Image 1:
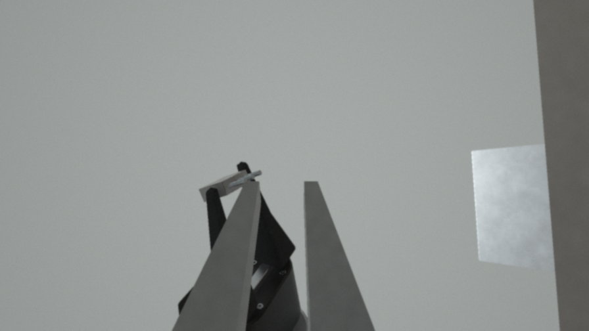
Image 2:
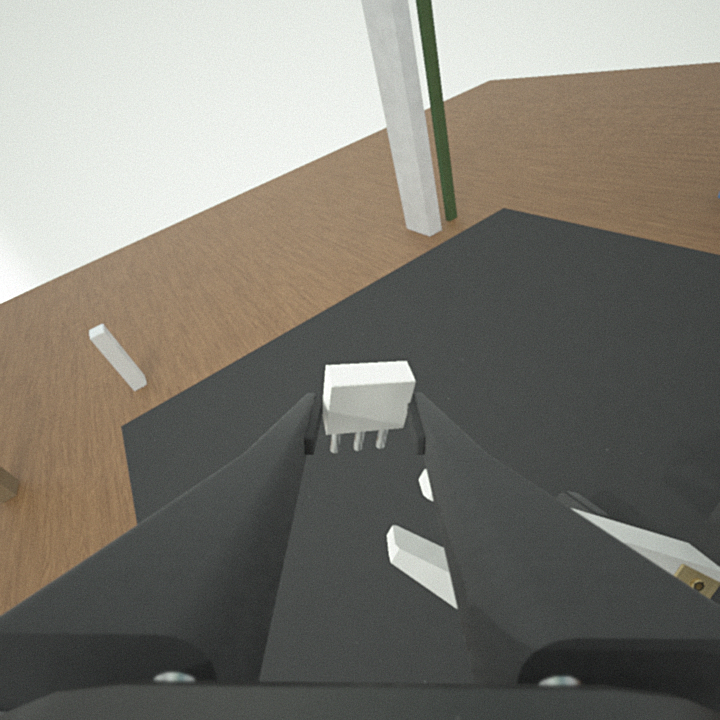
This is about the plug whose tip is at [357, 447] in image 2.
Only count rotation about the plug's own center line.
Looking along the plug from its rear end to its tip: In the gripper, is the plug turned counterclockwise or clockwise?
counterclockwise

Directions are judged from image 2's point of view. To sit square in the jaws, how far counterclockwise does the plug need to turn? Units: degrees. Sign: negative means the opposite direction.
-12.4

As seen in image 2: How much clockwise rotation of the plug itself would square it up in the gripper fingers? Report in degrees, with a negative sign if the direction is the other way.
12.4
